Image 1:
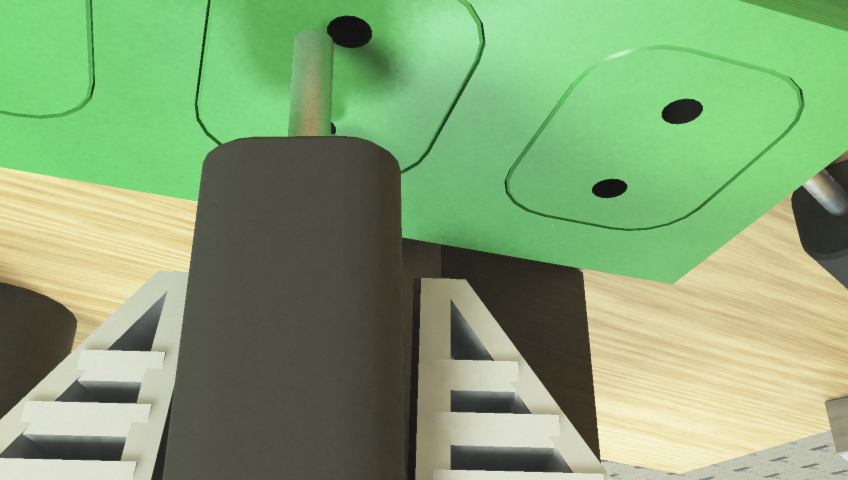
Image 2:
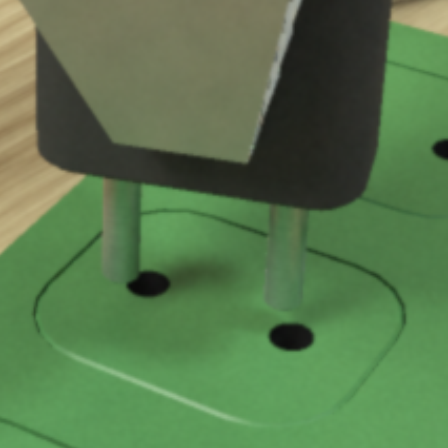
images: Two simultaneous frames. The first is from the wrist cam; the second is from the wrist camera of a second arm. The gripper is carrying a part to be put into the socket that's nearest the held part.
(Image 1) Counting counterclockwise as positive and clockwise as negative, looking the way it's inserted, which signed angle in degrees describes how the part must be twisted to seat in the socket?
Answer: -17°
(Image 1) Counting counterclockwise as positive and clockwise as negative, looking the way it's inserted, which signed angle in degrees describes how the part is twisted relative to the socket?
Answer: 17°
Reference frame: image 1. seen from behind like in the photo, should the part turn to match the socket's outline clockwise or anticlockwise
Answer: clockwise
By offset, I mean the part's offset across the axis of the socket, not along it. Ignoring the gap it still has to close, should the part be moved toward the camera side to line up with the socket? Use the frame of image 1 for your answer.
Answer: No
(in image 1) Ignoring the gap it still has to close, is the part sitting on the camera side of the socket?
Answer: Yes
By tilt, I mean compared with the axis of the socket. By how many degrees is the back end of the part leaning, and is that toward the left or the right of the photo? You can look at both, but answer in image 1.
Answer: 2°, toward the right.
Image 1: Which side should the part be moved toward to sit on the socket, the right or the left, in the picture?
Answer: right
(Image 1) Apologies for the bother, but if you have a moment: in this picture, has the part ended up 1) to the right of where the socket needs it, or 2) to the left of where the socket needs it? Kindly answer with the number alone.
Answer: 2
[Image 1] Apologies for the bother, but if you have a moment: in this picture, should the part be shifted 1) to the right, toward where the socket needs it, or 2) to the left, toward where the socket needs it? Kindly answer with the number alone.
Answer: 1
